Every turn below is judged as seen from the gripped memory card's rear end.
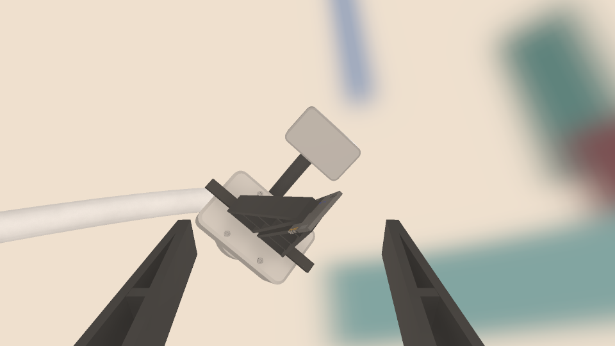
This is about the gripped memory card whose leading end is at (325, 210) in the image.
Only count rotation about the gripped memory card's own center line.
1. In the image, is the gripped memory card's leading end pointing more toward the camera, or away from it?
toward
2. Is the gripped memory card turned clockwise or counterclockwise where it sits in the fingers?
counterclockwise
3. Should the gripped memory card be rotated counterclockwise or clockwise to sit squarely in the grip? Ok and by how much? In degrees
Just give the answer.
clockwise, 4°
